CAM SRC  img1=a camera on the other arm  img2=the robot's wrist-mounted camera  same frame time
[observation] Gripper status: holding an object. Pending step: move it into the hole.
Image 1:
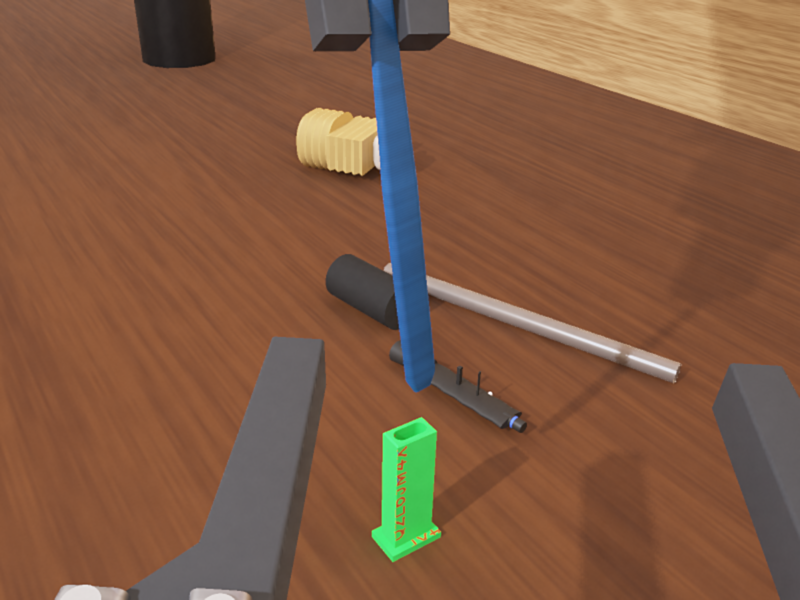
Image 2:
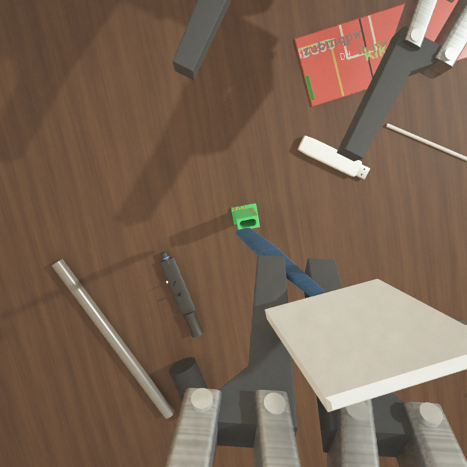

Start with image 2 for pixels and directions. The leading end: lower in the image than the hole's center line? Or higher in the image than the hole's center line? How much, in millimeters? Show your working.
Leading end at [242, 230], hole at [248, 223]
Gap along the axis ≈ 11.8 mm
Pushed straight in, it lands at [241, 226]
Its miss has a component of 3.1 px toward the bottom of the picture
Scale that way ≈ 1.8 px/mm
Offset = 3.1 / 1.8 = 1.7 mm
So: lower, 1.7 mm
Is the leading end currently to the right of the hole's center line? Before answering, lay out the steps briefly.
Leading end at [242, 230], hole at [248, 223]
Gap along the axis ≈ 11.8 mm
Pushed straight in, it lands at [241, 226]
Its miss has a component of 6.6 px left
Scale that way ≈ 1.82 px/mm
Offset = 6.6 / 1.82 = 3.6 mm
So: no
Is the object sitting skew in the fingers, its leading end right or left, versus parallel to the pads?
left
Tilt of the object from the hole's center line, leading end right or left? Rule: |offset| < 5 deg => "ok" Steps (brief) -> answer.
Leading end at [242, 230]
50 mm back along its center line: [264, 249]
If it were straight, that would be at [247, 253]
The difference has a component of 17.7 px right
At about 2.5 px/mm, that's 17.7 / 2.5 = 7.1 mm
Its back end leans asin(7.1 / 50) = 8° that way, so its leading end points left
So: left
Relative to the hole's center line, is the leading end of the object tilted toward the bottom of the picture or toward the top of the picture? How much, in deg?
down, 2 deg
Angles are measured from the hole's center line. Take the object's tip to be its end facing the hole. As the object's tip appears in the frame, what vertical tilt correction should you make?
Tip tilted up
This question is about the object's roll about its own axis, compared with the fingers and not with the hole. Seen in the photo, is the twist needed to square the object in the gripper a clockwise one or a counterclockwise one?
It's a clockwise twist.
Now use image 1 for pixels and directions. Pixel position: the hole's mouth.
[410, 431]
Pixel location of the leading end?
[421, 386]
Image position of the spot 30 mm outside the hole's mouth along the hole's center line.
[413, 332]
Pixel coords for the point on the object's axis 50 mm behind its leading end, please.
[402, 210]
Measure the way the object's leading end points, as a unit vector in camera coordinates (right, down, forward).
[0.09, 0.81, 0.58]
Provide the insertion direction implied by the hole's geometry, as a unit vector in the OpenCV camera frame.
[-0.03, 0.86, 0.51]
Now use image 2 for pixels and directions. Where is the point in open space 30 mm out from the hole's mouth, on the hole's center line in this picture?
[251, 233]
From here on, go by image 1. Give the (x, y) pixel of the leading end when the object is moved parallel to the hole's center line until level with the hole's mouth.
[420, 423]
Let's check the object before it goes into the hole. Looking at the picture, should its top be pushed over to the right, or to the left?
Right
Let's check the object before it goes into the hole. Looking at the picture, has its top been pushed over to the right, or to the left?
Left
